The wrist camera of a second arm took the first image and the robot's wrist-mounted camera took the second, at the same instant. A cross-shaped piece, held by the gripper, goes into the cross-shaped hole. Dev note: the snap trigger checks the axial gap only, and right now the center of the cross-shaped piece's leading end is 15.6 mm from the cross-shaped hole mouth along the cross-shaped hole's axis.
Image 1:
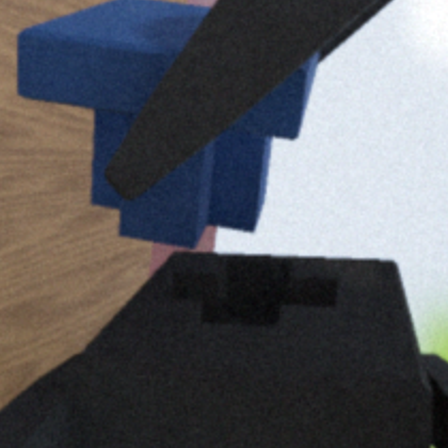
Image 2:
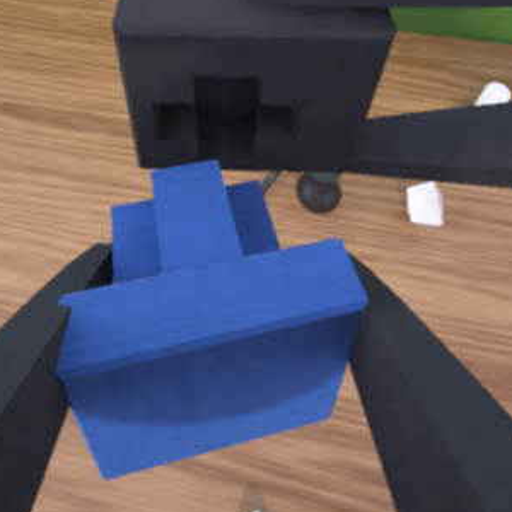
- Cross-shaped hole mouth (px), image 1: x=247, y=287
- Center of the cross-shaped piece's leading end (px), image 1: x=181, y=203
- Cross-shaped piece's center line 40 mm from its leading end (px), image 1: x=195, y=33
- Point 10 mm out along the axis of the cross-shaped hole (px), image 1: x=247, y=241
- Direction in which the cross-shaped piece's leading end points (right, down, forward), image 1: [-0.11, 0.96, 0.27]
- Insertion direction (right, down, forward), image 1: [0.00, 1.00, 0.03]
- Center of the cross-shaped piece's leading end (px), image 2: x=187, y=212
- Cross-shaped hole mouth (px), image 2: x=226, y=124
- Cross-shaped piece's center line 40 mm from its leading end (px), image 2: x=219, y=391
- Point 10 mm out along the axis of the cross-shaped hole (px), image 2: x=225, y=158
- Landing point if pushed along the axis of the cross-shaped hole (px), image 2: x=191, y=159
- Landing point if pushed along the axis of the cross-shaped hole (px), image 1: x=181, y=269
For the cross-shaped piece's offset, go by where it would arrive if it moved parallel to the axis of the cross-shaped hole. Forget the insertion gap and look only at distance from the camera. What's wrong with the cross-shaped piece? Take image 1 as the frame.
Too far from the camera.
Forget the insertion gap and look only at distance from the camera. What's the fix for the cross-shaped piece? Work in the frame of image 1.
Move it toward the camera.
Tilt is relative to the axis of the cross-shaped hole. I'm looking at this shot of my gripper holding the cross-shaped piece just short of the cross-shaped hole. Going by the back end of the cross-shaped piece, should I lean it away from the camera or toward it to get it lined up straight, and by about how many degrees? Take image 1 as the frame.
Away from the camera, 14°
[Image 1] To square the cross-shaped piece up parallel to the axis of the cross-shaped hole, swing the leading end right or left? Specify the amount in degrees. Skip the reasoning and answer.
Right, 5°
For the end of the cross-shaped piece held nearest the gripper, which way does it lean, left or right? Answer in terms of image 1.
right
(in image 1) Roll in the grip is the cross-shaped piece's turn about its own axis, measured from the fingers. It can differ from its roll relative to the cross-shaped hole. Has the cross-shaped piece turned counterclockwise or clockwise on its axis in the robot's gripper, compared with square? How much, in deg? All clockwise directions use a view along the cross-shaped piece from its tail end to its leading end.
Counterclockwise, 1°
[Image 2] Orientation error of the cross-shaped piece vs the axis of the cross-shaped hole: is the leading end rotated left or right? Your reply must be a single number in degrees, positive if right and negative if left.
-13
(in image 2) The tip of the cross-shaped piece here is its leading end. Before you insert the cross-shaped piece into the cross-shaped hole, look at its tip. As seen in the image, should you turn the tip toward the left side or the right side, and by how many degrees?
The right side, 13 degrees
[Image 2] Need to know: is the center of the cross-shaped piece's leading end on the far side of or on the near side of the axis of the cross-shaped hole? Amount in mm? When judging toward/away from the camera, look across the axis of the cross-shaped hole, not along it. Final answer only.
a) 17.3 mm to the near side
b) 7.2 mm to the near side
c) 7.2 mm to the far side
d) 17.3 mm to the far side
d
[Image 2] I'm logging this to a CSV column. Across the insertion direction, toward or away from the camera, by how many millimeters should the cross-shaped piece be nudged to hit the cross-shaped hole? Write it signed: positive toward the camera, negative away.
17.3
